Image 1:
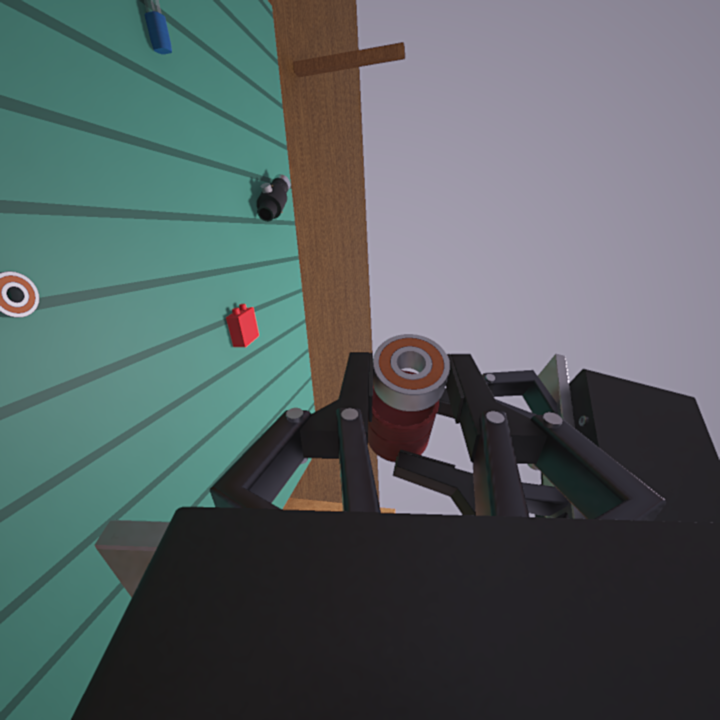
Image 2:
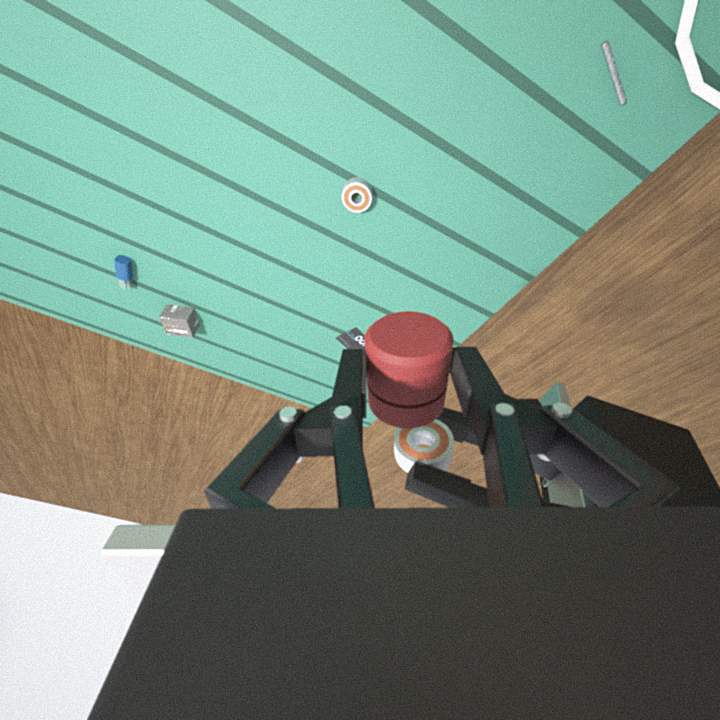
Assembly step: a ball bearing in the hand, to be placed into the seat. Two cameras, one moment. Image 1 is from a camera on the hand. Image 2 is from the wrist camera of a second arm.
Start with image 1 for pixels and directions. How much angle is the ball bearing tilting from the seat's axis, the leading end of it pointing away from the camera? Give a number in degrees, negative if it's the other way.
3

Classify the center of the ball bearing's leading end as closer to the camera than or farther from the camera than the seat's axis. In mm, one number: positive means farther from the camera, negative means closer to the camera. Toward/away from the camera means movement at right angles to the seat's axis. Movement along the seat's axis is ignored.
-8.5

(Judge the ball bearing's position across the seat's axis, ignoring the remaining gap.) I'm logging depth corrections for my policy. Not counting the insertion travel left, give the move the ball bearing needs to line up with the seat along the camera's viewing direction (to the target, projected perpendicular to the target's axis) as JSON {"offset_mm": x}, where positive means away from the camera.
{"offset_mm": 8.5}
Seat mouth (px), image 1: [402, 397]
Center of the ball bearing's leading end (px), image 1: [408, 379]
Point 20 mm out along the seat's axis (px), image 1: [406, 368]
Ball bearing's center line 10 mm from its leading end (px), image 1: [411, 363]
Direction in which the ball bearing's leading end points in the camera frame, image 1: [0.02, 0.59, 0.81]
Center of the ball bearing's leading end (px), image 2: [423, 438]
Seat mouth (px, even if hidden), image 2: [405, 399]
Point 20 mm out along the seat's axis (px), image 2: [404, 430]
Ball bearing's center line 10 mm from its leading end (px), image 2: [423, 452]
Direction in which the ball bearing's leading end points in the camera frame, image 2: [-0.11, -0.75, -0.66]
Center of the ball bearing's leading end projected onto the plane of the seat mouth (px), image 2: [427, 401]
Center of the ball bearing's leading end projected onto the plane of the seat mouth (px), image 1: [403, 414]

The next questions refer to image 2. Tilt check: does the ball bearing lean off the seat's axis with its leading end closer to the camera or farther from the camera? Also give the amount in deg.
0°
